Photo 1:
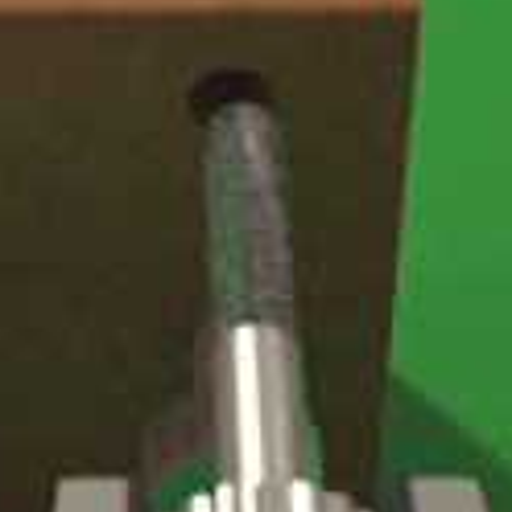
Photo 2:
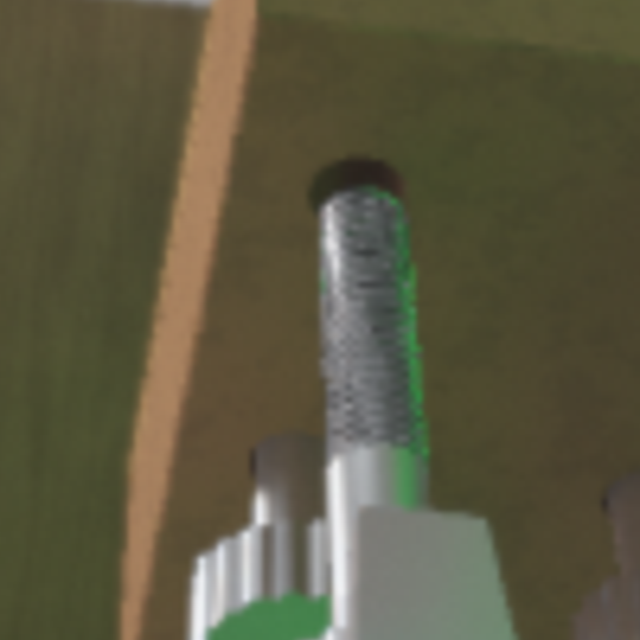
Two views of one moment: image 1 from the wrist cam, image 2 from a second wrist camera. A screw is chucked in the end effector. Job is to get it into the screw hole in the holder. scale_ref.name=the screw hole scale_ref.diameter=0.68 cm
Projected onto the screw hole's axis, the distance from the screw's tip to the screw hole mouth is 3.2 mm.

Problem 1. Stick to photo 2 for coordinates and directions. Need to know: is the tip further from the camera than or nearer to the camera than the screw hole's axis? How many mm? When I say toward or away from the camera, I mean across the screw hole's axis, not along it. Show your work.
Photo 2: tip at [362, 218], screw hole at [358, 194]
Photo 1: tip at [243, 130], screw hole at [230, 101]
Let g be the gap along the axis, d the offset away from photo 2's camera, and s the offset to the right in photo 2
s ≈ 0.2 mm
In photo 2 it looks 1.5 mm out along the axis: 0.68 g + 0.74 d = 1.5
In photo 1 it looks 0.8 mm across the axis (right is positive): -0.99 d + 0.17 s = 0.8
Solving: g = 3.0 mm, d = -0.8 mm
Answer: 0.8 mm nearer
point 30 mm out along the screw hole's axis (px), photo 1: [247, 422]
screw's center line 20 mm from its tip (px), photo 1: [255, 337]
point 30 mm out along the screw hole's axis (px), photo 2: [379, 564]
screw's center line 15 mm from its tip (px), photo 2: [373, 391]
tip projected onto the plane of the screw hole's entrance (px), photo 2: [360, 185]
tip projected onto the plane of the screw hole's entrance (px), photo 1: [241, 101]
